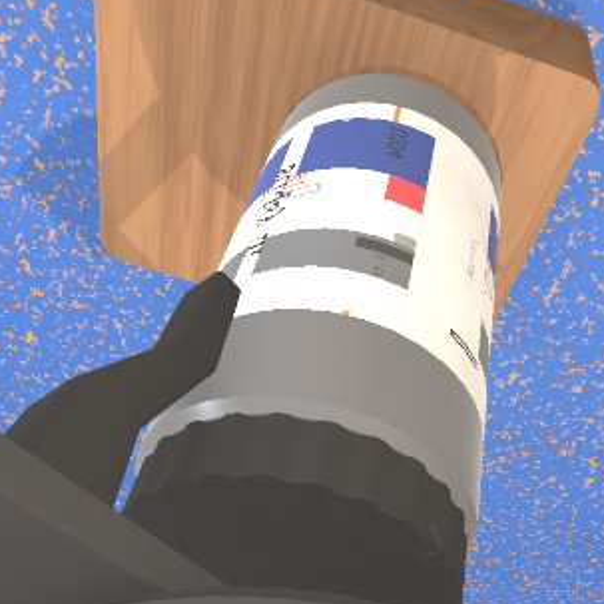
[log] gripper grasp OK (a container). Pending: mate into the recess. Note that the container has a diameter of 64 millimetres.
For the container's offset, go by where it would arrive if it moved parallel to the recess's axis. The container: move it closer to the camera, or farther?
Farther
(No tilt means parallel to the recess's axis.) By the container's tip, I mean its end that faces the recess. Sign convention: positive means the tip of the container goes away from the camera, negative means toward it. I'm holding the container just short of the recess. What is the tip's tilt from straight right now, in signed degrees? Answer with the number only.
-3.0
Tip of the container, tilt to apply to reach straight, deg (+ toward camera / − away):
-3.0°
